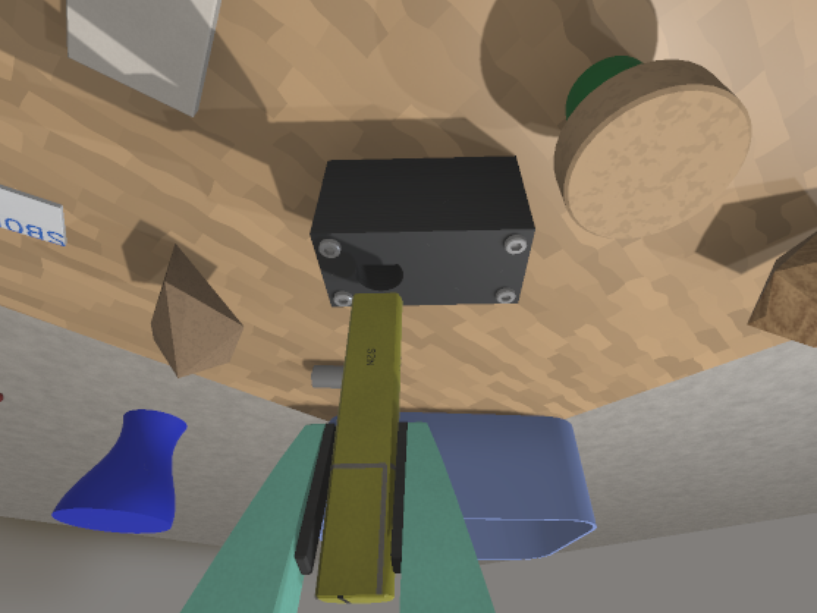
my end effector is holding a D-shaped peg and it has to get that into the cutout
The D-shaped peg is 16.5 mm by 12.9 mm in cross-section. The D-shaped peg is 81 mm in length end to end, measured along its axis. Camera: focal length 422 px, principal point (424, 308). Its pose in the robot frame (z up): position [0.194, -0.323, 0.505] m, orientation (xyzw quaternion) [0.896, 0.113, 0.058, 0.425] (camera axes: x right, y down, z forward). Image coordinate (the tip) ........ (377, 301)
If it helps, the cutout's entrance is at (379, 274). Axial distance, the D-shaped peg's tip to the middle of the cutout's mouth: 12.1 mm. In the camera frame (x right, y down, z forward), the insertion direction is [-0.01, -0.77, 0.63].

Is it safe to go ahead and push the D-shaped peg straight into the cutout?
Yes. It's lined up and straight, so push it straight in.
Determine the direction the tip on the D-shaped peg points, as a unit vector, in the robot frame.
[0.00, 0.00, -1.00]
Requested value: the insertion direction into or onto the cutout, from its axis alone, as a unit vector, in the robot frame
[0.00, 0.00, -1.00]
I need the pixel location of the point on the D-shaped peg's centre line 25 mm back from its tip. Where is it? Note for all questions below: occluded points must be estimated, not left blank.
(372, 367)
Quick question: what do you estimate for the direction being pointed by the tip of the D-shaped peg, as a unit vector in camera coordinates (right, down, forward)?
[-0.01, -0.77, 0.63]
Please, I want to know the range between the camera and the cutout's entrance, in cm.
14.8 cm
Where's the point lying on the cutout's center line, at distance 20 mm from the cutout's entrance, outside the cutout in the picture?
(375, 320)
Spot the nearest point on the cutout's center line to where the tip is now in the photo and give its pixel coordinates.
(377, 301)
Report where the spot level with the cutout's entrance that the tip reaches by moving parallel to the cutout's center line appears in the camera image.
(379, 274)
